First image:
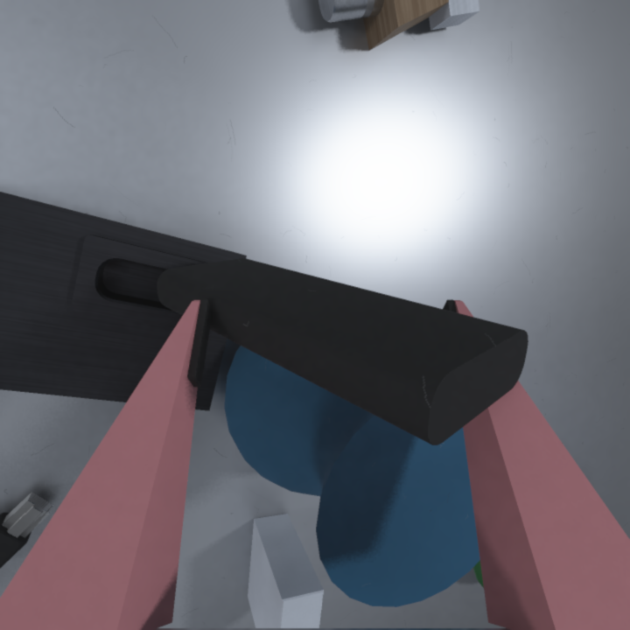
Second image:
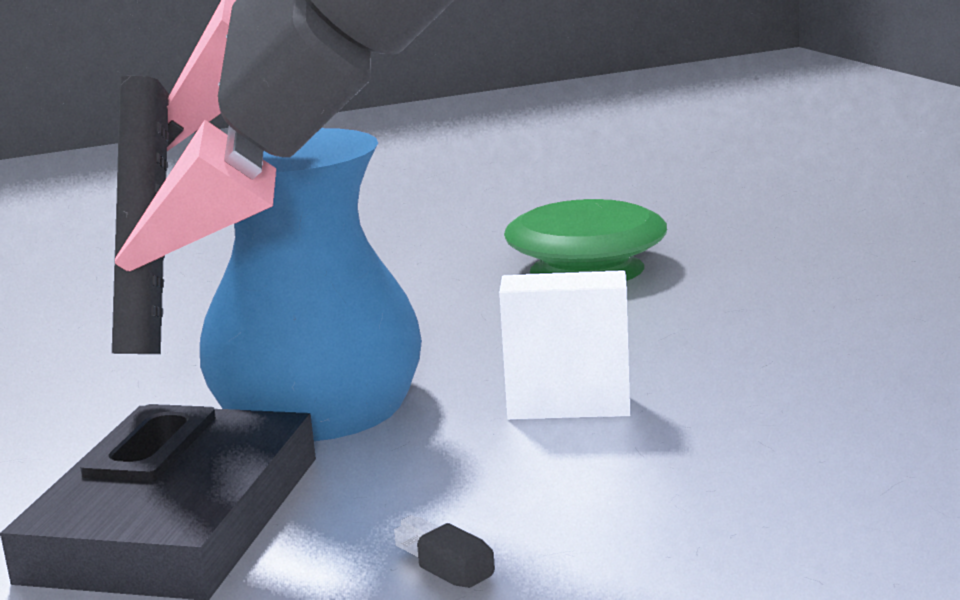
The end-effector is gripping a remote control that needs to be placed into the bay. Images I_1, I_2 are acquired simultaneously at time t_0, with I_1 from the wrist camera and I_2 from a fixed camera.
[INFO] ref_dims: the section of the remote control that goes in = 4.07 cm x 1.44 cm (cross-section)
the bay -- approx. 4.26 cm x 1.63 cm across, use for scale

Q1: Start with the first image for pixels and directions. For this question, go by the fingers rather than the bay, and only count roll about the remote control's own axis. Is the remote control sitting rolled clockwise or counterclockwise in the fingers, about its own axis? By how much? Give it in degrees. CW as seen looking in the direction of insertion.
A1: clockwise, 1°

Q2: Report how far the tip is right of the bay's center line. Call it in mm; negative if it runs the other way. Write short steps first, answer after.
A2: Tip at (210,281), bay at (154,288)
Gap along the axis ≈ 26.7 mm
Pushed straight in, it lands at (202,274)
Its miss has a component of 48.9 px right
Scale that way ≈ 2.45 px/mm
Offset = 48.9 / 2.45 = 20.0 mm
So: 20.0

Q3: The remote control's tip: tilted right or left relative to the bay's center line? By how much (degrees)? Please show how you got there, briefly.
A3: Tip at (210,281)
50 mm back along its center line: (296,313)
If it were straight, that would be at (233,304)
The difference has a component of 66.3 px right
At about 3.49 px/mm, that's 66.3 / 3.49 = 19.0 mm
Its tail end leans asin(19.0 / 50) = 22° that way, so its tip points left
So: left, 22°

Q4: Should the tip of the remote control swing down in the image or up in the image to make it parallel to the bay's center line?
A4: down

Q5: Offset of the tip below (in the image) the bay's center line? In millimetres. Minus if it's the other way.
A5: -5.0

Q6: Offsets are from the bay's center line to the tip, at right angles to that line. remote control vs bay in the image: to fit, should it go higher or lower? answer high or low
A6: low

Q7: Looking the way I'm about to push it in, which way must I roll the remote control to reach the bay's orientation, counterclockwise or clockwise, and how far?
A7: Clockwise, 19°.

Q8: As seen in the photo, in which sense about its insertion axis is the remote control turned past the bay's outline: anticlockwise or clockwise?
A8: anticlockwise
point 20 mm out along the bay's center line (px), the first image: (154,295)
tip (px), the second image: (136,354)
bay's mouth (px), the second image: (149,435)
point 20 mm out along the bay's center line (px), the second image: (142,388)
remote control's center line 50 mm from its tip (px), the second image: (140,228)
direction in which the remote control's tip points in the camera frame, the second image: [-0.02, 1.00, -0.04]
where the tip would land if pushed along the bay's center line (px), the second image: (146,415)
